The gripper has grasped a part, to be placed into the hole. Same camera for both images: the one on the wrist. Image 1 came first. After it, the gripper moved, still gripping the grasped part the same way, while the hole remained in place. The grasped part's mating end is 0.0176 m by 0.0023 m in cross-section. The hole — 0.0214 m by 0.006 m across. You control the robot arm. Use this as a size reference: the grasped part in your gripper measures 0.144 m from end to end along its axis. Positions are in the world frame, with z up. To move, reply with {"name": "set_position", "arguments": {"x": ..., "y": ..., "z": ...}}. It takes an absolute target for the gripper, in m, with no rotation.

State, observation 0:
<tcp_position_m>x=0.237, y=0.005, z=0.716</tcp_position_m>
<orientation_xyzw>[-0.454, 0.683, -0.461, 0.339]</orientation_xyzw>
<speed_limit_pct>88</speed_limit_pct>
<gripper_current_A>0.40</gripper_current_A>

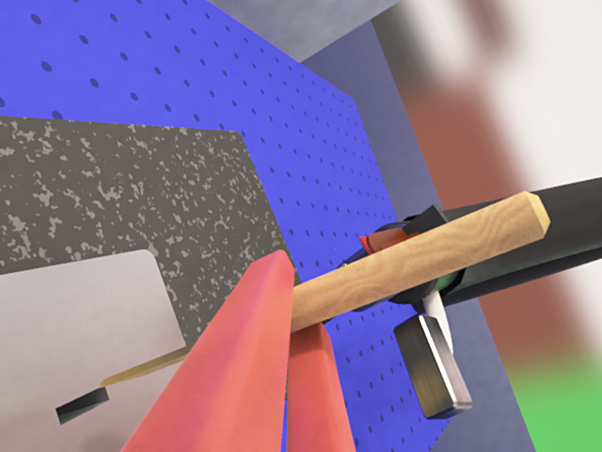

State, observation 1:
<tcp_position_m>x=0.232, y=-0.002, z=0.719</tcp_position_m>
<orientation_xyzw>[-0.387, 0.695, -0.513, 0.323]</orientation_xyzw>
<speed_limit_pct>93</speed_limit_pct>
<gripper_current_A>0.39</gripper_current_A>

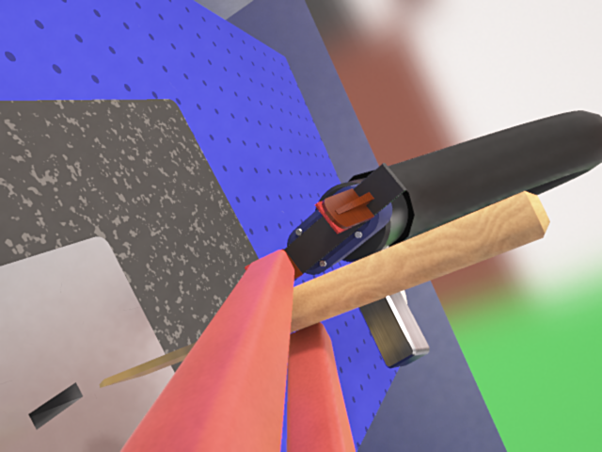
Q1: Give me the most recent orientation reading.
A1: [-0.387, 0.695, -0.513, 0.323]
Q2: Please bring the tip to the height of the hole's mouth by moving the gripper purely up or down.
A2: {"name": "set_position", "arguments": {"x": 0.232, "y": -0.002, "z": 0.695}}
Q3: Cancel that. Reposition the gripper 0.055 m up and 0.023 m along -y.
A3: {"name": "set_position", "arguments": {"x": 0.232, "y": -0.025, "z": 0.774}}
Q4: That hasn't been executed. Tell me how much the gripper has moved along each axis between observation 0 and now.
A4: x=-0.005, y=-0.007, z=0.003
